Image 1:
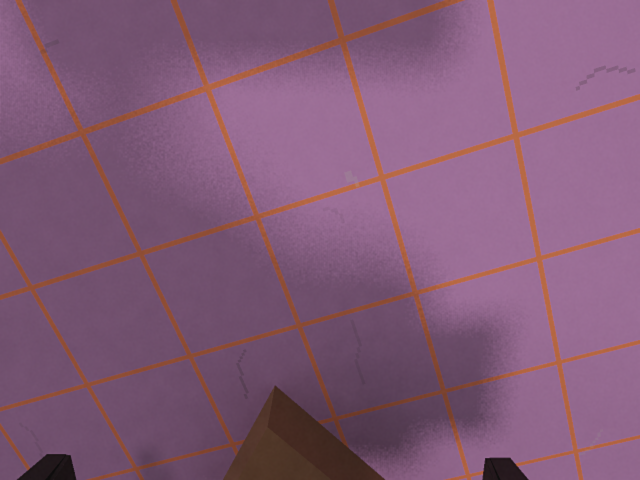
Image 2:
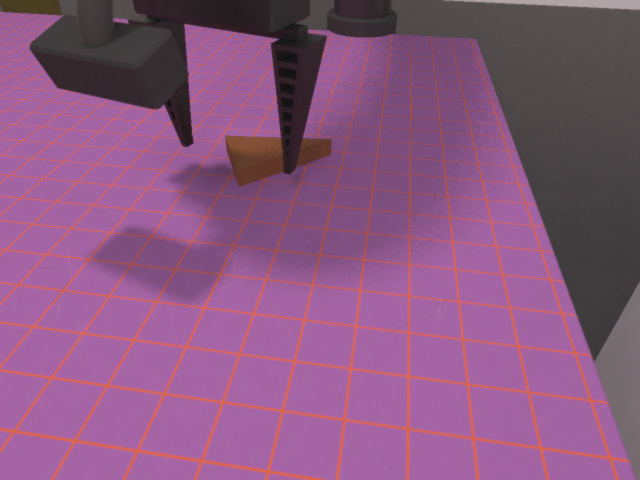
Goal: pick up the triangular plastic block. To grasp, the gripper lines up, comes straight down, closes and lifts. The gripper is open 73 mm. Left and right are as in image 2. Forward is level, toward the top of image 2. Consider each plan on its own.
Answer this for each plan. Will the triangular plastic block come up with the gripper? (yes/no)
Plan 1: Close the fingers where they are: no
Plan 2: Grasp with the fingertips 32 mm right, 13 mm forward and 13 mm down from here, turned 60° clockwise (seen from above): yes
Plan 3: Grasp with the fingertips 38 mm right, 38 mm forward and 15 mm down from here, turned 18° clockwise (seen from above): yes
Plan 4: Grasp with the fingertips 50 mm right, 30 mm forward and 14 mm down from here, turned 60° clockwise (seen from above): yes
